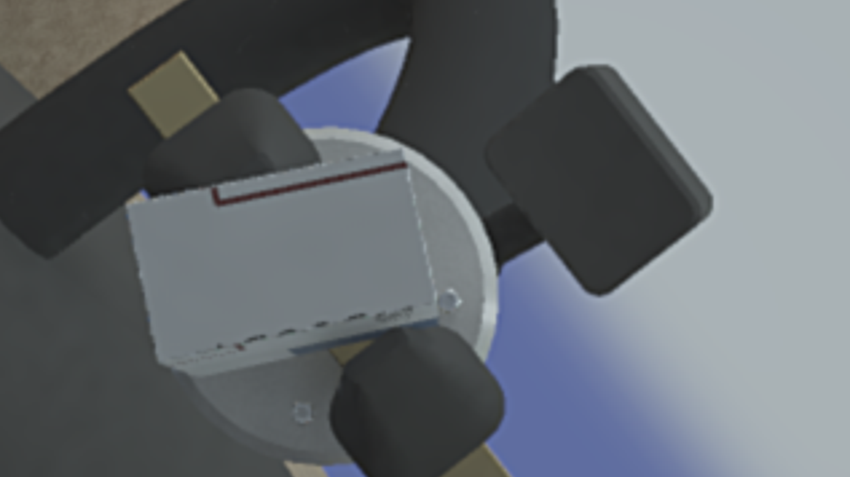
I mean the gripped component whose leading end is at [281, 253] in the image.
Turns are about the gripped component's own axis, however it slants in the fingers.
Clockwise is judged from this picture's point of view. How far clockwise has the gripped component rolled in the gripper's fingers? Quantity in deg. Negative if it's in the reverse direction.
25.4

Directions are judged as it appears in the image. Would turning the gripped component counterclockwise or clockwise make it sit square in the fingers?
Counterclockwise

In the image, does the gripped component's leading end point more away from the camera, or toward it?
Toward
